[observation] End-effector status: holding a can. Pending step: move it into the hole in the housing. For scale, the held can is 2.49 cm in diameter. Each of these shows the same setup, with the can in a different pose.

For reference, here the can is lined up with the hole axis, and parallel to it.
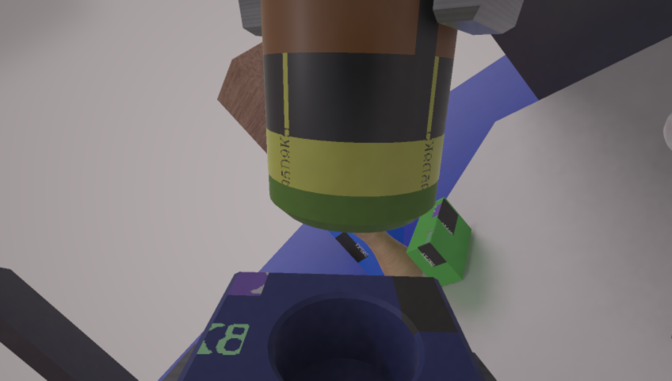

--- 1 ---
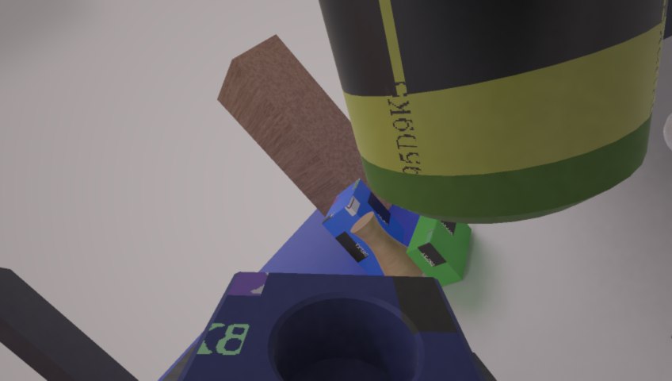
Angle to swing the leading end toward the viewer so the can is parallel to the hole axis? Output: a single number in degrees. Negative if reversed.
+11
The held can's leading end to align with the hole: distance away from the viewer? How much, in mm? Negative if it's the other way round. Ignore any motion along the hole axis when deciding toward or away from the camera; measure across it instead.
+11.1
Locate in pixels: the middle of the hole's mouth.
[345, 338]

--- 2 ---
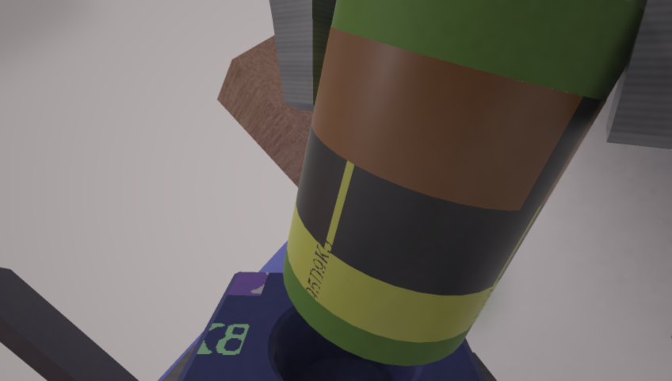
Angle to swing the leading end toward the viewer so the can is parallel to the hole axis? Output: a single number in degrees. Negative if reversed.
+7
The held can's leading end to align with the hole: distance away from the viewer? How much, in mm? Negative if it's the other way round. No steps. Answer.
+9.7
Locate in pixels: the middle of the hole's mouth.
[345, 338]

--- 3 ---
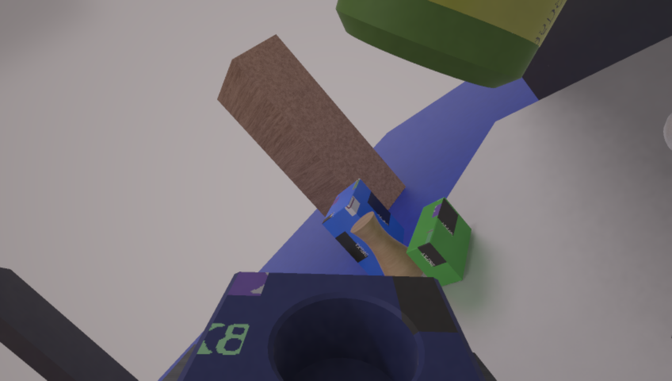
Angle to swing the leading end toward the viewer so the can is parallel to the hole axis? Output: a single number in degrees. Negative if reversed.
+9
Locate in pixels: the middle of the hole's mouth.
[345, 338]

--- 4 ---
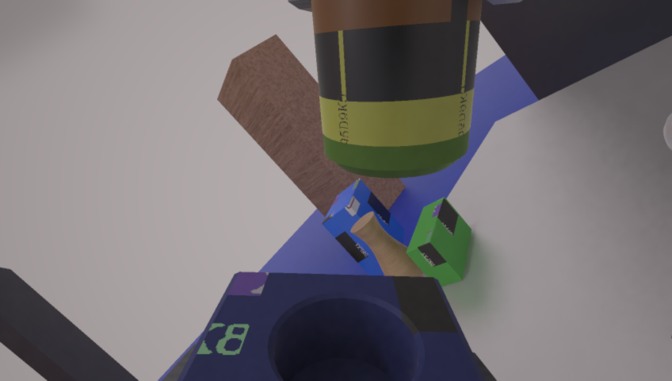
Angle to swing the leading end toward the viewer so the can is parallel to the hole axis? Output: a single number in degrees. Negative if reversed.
+6
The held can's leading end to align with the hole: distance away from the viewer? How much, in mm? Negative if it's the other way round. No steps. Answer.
-11.6
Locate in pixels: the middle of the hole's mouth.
[345, 338]

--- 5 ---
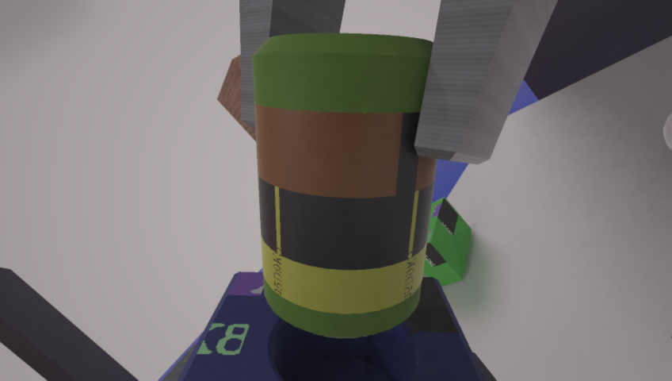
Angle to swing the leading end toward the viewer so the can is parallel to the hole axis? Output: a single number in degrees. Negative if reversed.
0
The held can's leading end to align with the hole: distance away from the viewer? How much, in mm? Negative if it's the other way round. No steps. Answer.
+1.9
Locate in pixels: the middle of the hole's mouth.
[345, 338]

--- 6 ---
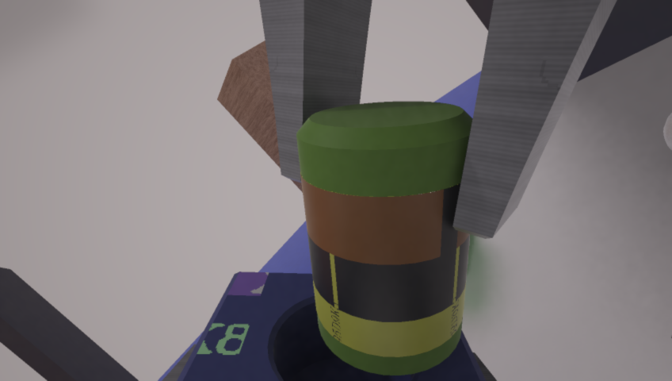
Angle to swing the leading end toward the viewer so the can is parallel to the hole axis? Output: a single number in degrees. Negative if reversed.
+4
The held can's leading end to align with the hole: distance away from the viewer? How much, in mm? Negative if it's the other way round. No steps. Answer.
-2.0
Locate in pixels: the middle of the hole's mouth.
[345, 338]

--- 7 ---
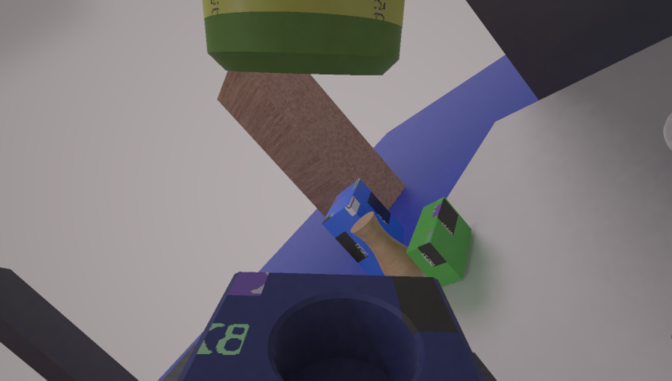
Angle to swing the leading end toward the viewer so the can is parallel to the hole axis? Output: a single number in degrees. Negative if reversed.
+1
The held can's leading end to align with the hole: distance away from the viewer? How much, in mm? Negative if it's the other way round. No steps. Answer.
+0.1
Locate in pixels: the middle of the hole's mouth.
[345, 338]
